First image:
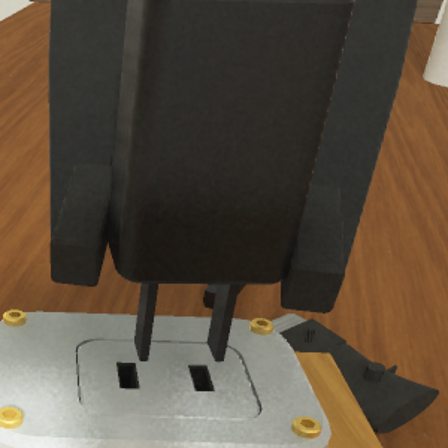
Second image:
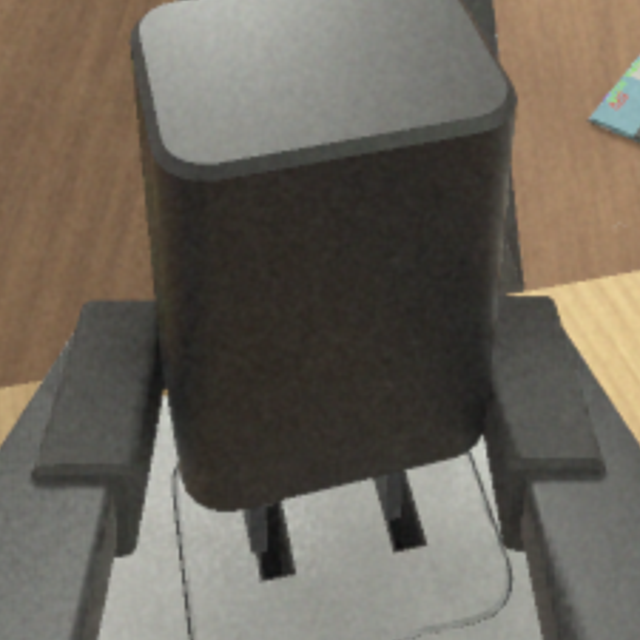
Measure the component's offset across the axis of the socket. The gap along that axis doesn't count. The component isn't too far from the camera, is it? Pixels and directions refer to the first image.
Yes, it is.

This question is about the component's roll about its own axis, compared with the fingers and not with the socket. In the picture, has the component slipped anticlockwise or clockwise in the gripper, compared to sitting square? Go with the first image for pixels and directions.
anticlockwise

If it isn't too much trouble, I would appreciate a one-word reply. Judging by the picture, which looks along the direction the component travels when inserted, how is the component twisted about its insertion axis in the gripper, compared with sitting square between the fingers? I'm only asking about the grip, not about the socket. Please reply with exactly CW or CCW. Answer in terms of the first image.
CCW

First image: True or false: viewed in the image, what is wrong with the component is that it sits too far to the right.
True

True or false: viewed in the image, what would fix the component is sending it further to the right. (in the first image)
False

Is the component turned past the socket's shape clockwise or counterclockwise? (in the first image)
counterclockwise

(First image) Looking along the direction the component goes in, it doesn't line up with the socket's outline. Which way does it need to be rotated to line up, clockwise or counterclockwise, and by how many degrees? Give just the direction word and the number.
clockwise 2

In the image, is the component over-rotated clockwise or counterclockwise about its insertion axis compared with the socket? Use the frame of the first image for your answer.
counterclockwise
